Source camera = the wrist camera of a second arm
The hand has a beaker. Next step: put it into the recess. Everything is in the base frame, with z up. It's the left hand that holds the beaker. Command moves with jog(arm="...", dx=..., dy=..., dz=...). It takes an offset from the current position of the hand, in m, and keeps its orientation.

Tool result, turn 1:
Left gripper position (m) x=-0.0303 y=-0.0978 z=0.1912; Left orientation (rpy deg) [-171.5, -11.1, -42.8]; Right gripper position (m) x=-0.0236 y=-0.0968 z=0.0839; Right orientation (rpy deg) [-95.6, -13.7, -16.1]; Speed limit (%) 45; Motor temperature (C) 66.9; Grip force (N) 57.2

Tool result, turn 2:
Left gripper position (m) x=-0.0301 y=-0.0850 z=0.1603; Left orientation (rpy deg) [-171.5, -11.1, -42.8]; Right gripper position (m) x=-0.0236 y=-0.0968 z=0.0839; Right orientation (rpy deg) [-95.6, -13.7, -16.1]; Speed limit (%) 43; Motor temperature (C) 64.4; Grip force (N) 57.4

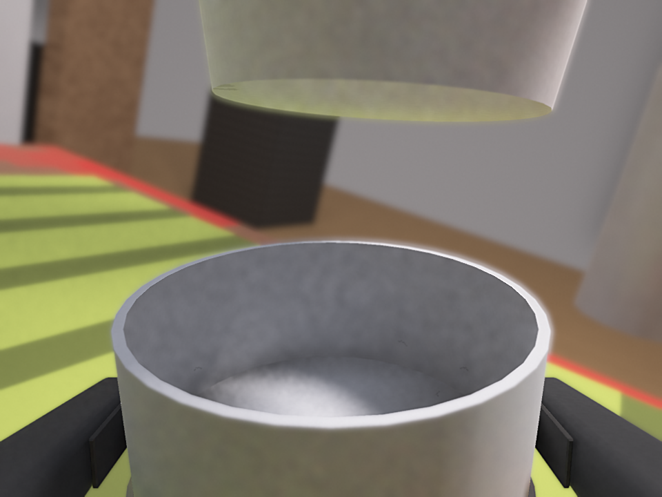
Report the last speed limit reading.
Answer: 43%

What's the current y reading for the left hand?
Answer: -0.0850
